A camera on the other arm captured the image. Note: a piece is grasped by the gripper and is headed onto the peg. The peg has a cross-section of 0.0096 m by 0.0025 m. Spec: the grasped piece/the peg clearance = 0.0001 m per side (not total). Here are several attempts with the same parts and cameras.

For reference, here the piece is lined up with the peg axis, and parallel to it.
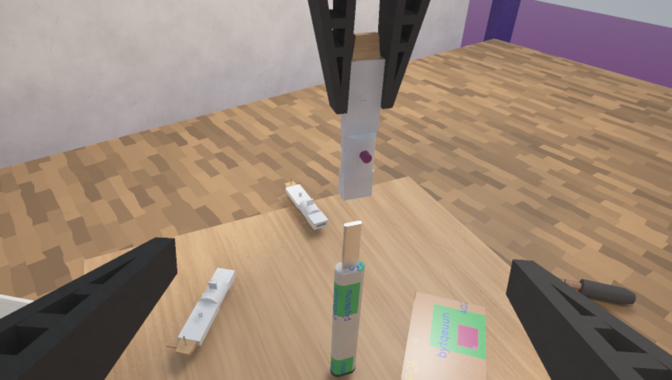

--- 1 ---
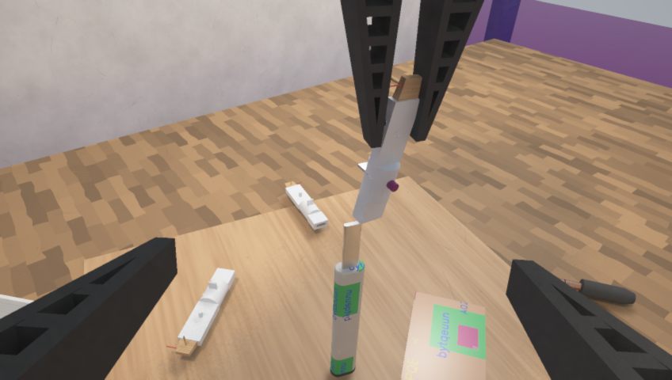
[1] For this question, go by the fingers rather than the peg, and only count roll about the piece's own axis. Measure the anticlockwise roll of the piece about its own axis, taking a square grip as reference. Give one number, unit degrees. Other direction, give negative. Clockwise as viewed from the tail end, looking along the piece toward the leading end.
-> +16.8
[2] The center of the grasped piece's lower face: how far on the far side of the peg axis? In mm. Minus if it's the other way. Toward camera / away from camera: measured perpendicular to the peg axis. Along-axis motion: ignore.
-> +3
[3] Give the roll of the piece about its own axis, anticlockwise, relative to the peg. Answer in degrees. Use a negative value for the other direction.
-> +17.2
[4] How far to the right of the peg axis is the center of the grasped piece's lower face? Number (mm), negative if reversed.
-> +7
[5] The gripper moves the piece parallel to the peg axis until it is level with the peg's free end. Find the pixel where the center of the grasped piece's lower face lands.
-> (366, 221)

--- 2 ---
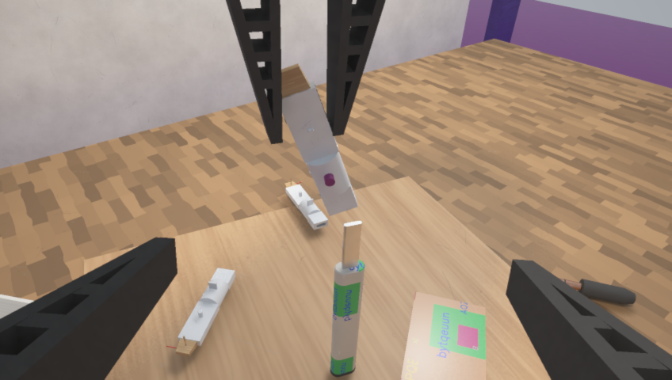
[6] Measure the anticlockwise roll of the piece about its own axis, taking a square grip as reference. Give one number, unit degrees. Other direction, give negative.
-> -10.4
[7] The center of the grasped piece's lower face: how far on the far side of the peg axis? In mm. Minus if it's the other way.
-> -3
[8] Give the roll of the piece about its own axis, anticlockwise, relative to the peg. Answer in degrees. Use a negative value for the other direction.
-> -10.7
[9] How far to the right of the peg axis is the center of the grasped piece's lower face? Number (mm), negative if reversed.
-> -5
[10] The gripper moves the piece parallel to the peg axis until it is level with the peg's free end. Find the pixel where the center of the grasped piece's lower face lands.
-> (341, 226)

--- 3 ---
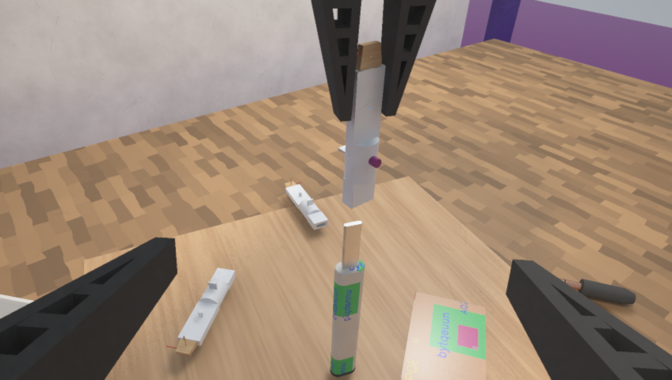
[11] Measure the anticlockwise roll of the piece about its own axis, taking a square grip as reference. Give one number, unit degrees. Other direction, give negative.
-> +20.3
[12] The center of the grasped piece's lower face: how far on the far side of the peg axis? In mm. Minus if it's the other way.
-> +1
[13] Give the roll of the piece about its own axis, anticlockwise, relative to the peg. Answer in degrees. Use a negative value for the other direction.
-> +20.3
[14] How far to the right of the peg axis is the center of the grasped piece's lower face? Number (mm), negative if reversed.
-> +2
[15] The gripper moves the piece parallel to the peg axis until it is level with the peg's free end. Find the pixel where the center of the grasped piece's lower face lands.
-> (356, 223)

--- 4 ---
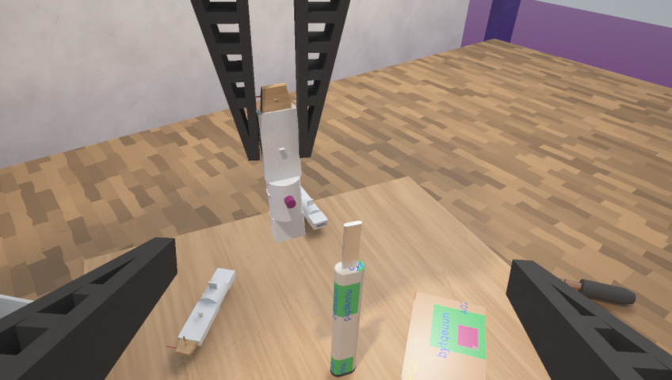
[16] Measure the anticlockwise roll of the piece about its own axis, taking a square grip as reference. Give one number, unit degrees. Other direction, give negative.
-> +12.2
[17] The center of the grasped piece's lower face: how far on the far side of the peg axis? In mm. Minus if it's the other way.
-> -10
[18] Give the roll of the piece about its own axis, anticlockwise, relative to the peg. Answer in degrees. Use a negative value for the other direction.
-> +2.5
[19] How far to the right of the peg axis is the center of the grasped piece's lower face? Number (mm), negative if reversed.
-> -31
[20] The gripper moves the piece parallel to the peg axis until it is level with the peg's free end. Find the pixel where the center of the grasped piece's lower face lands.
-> (289, 235)

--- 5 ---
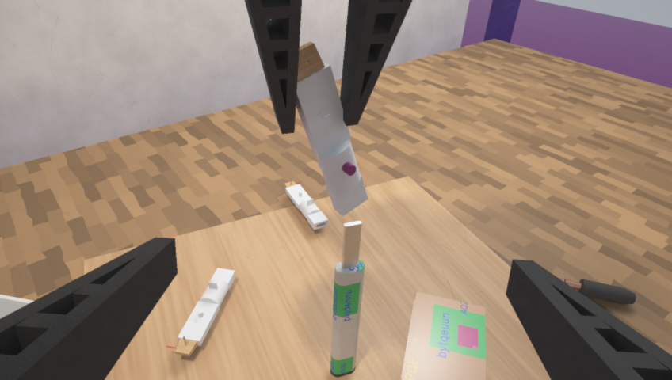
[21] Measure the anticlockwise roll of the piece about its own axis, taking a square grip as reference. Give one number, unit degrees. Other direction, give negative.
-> +14.5
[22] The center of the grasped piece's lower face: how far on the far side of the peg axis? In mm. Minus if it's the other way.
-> -13
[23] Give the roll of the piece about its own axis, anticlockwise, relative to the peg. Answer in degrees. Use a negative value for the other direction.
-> +14.4
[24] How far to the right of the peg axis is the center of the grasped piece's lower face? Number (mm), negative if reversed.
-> -1
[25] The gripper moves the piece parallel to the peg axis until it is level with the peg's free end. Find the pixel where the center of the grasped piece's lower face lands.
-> (348, 240)

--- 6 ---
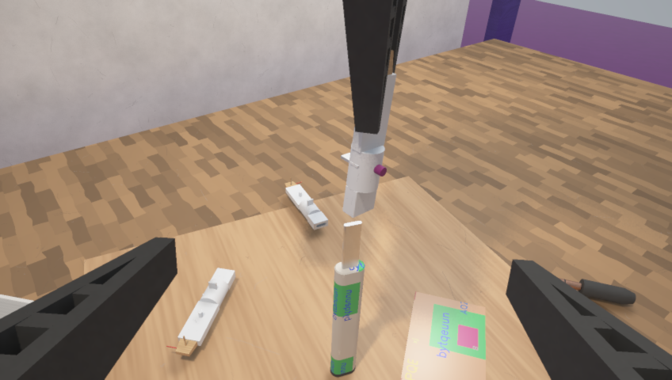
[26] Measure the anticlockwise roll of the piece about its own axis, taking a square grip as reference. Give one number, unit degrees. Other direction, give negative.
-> -31.9
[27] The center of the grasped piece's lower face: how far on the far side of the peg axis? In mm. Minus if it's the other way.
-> -4
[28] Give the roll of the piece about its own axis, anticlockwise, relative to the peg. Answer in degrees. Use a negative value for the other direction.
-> +23.6
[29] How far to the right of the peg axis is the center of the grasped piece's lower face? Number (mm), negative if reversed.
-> +2
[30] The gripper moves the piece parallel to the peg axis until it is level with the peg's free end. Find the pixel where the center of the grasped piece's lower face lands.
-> (356, 229)
